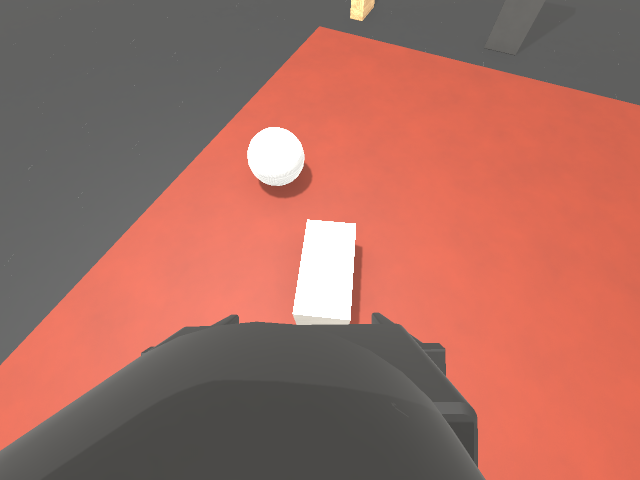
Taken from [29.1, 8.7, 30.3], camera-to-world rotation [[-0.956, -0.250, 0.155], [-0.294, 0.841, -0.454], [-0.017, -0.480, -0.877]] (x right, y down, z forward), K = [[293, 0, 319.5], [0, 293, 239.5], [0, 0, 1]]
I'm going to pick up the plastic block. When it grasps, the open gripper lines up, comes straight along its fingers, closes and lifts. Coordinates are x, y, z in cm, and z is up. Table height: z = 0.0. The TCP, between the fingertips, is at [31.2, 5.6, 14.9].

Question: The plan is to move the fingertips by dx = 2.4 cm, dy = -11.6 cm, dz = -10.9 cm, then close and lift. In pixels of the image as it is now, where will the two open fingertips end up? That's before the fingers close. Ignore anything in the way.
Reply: [292, 232] and [358, 231]

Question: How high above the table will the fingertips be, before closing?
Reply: 4.0 cm

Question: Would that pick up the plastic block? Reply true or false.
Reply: true
